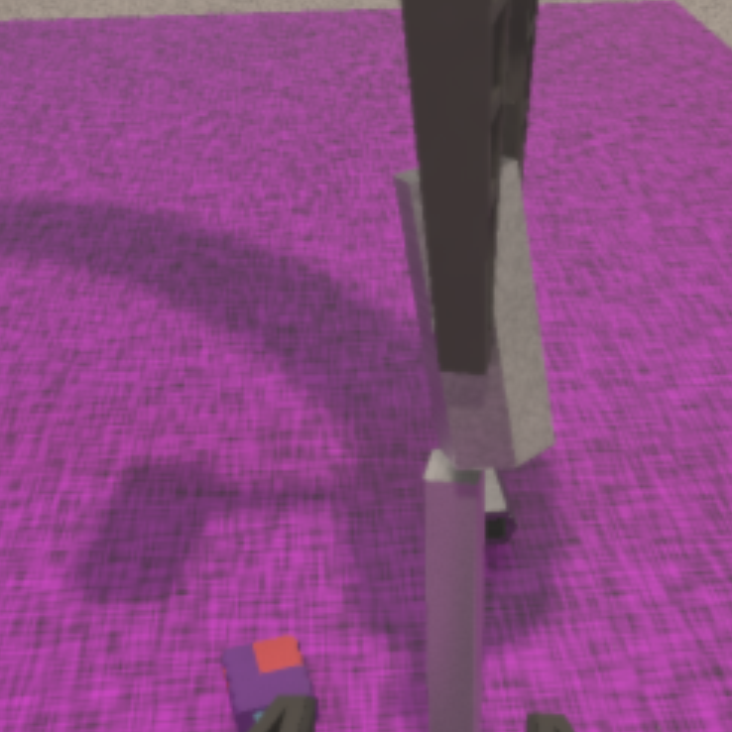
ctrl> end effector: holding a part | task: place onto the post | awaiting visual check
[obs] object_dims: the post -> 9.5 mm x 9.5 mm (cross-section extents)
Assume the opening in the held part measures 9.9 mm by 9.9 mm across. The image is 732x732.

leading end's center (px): (496,448)
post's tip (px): (455,466)
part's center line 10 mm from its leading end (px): (488,394)
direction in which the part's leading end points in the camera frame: [0.15, 0.92, 0.35]
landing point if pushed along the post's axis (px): (496,470)
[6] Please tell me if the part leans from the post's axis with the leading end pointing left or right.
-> right
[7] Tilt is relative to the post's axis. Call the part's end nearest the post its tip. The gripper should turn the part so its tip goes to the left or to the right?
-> So the tip goes to the left.
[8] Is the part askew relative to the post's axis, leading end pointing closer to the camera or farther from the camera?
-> closer
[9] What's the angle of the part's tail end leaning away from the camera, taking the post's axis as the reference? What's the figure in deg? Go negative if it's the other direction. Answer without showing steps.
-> +11
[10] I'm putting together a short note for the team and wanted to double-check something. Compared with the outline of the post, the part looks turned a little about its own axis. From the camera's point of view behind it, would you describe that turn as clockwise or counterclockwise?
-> Counterclockwise
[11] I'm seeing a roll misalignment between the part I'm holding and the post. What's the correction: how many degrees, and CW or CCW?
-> 28° CW
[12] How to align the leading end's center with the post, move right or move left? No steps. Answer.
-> left
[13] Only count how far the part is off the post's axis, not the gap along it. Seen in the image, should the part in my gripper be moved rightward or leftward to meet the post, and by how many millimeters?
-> Leftward, 7 mm
